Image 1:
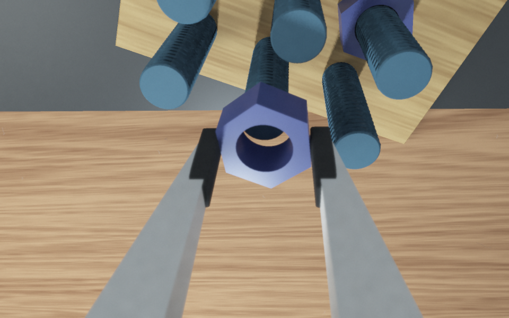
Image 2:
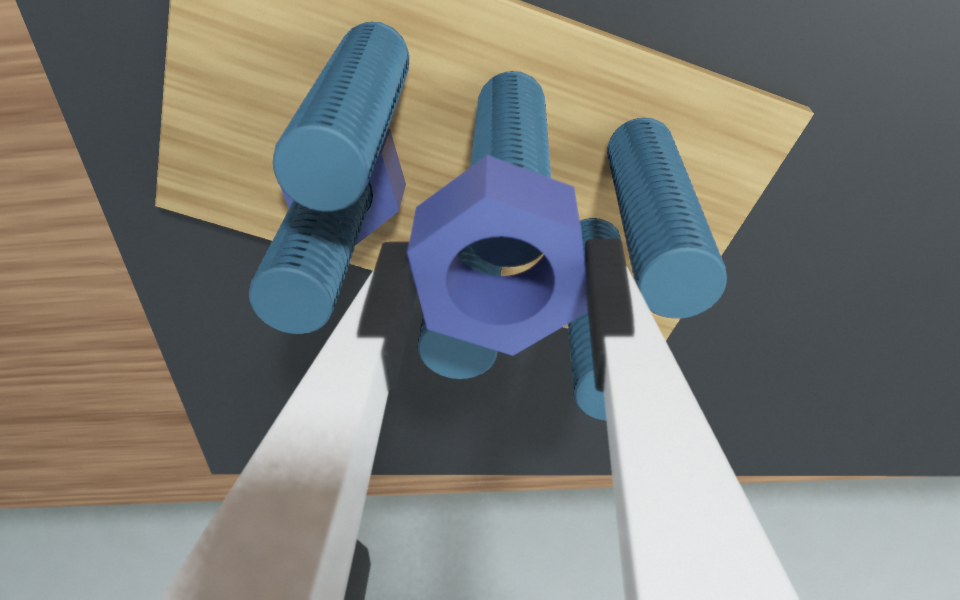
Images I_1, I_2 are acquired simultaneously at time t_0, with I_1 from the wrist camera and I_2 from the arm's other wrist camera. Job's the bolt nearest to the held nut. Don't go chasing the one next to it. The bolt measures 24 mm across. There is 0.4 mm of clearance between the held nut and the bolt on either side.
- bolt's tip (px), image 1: x=263, y=120
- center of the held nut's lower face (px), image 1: x=267, y=124
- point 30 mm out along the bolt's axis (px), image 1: x=259, y=158
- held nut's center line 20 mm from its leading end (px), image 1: x=264, y=148
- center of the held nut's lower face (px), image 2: x=500, y=235
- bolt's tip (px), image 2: x=508, y=231
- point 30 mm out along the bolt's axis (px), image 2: x=506, y=302
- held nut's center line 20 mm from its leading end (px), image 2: x=500, y=281
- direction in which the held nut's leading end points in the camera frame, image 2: [0.03, -0.60, 0.80]
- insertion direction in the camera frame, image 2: [0.04, -0.60, 0.80]
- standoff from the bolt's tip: 3 mm
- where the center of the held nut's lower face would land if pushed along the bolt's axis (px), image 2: x=500, y=229
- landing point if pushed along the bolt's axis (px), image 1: x=267, y=121
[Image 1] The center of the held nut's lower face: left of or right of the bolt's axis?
right
